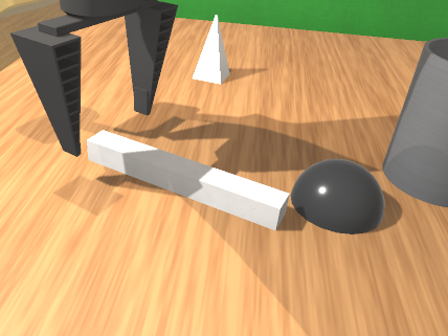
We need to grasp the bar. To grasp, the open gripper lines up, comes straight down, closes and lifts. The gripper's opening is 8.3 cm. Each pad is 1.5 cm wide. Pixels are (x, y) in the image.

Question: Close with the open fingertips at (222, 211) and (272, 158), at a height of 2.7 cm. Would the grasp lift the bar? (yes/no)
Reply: no
